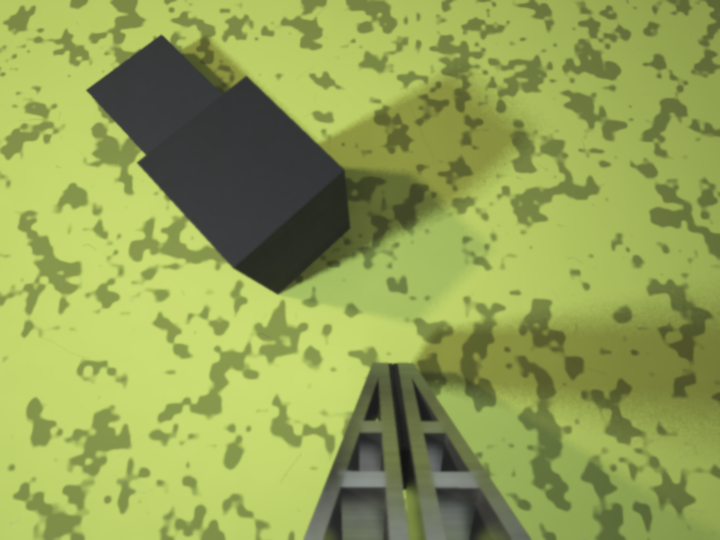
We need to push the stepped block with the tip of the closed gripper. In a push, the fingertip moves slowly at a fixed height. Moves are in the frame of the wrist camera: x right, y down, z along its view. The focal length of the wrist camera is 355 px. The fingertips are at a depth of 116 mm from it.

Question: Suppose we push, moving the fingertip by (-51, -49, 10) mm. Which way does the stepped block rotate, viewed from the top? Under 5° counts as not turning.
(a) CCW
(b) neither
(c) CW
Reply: c

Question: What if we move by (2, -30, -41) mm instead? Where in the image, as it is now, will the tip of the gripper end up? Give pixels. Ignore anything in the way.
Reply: (419, 300)
